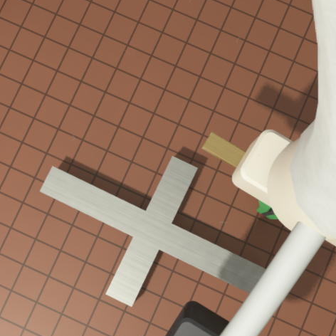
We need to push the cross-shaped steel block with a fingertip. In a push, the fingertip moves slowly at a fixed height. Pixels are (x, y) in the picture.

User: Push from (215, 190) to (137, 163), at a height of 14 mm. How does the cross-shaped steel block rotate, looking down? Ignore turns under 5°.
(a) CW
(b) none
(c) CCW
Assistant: c
